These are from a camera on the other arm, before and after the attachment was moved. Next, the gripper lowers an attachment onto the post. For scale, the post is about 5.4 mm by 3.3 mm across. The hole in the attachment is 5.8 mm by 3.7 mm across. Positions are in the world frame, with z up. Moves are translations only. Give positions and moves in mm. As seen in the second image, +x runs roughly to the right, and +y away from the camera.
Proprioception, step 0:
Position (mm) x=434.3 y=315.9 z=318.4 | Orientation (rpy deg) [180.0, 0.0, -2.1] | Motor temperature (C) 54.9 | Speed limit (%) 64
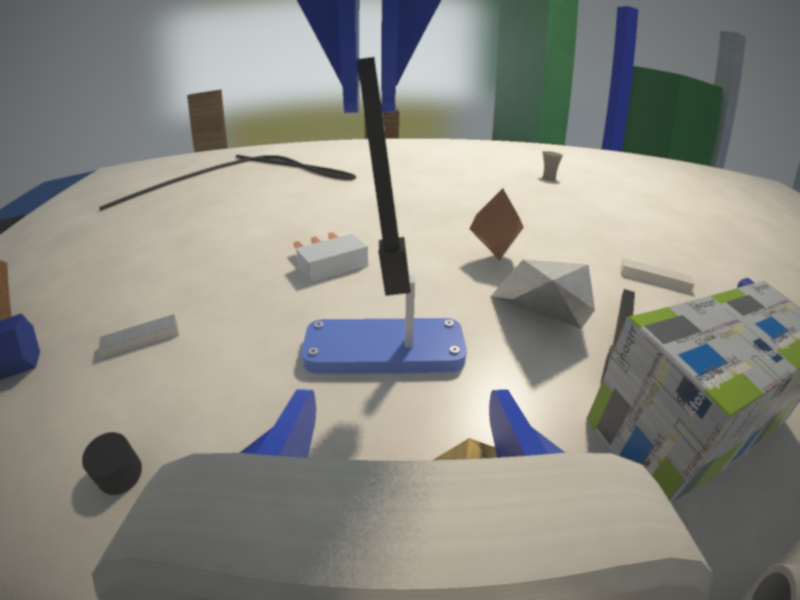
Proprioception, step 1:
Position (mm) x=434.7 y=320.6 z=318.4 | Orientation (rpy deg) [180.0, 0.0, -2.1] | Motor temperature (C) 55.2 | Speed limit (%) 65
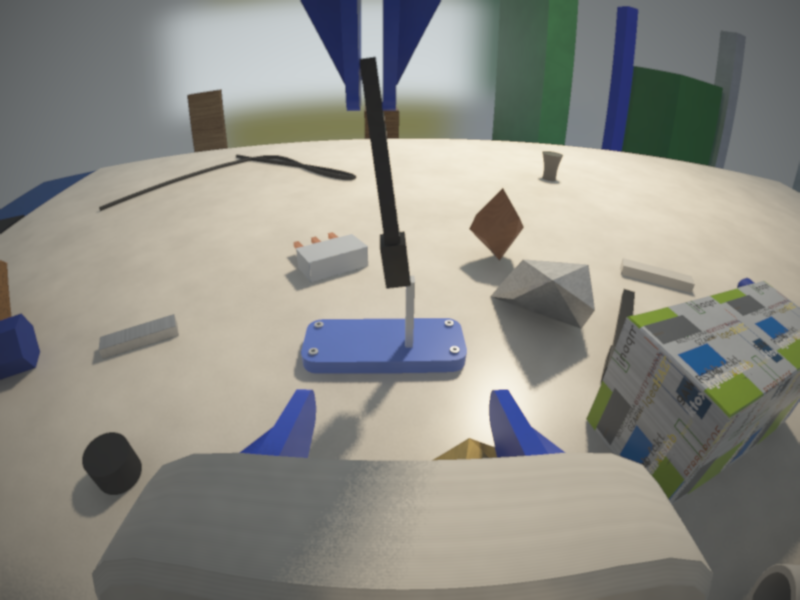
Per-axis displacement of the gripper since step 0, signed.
x=0.4 y=4.7 z=0.0
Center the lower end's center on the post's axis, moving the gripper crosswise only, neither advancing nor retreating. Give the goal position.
x=439.8 y=325.3 z=318.4
